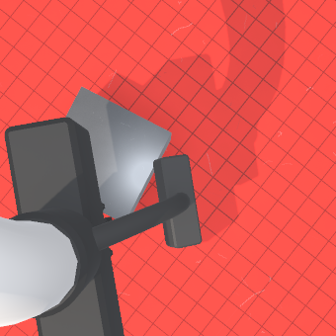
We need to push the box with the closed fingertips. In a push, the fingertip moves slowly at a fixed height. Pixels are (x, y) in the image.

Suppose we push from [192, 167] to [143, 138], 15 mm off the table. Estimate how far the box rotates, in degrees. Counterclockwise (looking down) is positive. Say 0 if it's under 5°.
27
